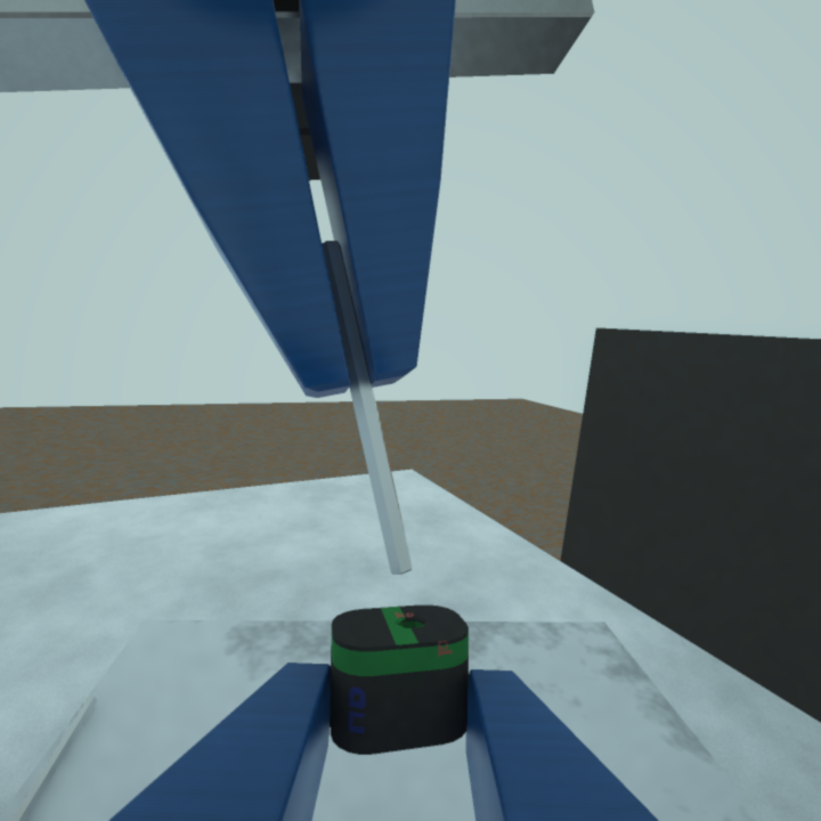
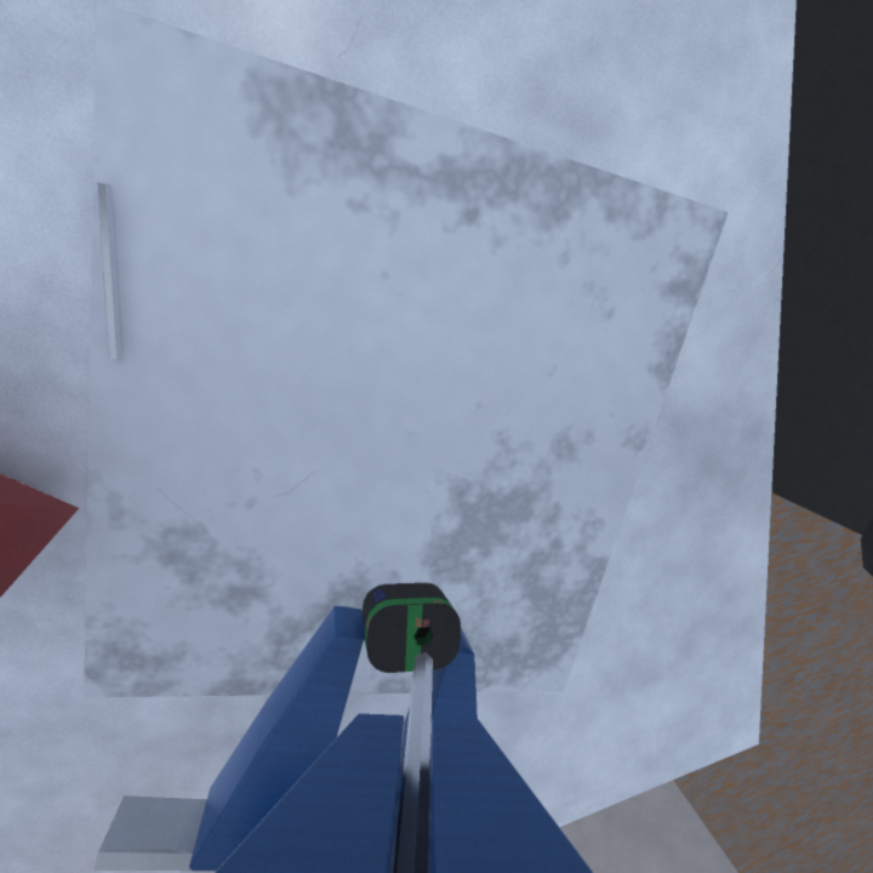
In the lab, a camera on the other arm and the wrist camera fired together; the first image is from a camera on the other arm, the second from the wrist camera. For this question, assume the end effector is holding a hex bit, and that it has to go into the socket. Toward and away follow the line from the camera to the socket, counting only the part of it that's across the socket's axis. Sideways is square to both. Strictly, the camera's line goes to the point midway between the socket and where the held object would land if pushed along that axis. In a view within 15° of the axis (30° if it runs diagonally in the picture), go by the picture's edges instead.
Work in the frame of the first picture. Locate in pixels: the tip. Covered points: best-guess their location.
[402, 570]
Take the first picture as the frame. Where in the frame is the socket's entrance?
[411, 621]
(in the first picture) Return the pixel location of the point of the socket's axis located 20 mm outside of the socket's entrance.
[412, 508]
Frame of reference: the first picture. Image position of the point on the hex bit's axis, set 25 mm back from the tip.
[371, 432]
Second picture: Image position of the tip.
[423, 660]
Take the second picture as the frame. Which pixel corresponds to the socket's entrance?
[423, 636]
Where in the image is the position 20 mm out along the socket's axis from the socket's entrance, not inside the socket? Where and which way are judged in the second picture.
[443, 679]
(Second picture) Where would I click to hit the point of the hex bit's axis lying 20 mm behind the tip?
[420, 715]
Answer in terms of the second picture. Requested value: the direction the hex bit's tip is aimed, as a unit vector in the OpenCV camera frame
[0.01, -0.04, 1.00]
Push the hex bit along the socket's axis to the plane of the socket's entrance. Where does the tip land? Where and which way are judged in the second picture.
[415, 641]
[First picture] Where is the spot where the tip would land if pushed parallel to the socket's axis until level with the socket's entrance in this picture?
[401, 625]
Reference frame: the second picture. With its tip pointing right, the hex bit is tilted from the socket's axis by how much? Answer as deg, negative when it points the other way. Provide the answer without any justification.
13
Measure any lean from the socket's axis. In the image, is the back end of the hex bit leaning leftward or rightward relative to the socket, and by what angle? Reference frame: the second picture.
Leftward, 13°
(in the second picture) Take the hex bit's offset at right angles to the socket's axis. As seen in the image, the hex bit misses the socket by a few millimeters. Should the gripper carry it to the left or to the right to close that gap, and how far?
To the right, 2.3 mm
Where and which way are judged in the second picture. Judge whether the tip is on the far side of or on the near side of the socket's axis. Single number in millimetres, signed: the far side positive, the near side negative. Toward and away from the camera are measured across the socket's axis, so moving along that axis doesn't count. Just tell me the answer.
0.2
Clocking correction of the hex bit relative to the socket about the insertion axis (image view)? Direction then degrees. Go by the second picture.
CW 16 deg
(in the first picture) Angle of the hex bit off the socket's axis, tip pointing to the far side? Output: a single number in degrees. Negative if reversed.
4
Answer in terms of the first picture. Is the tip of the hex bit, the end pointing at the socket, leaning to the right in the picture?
Yes
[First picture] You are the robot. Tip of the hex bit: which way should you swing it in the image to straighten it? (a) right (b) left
b
